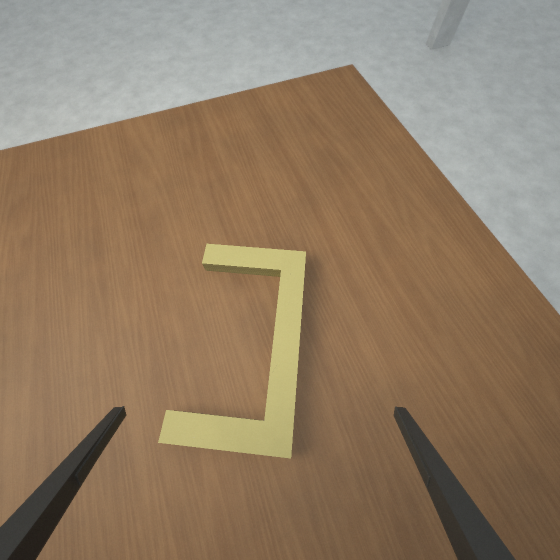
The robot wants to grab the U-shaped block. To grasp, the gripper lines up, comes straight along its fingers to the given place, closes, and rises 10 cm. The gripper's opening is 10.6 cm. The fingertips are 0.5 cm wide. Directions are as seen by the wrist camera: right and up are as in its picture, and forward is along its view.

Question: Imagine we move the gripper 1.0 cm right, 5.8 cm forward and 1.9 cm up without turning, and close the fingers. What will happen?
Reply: It slips out as the fingers close.

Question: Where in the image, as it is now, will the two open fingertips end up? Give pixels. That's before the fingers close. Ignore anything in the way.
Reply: (193, 334) and (372, 334)

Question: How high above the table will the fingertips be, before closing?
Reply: 1.2 cm
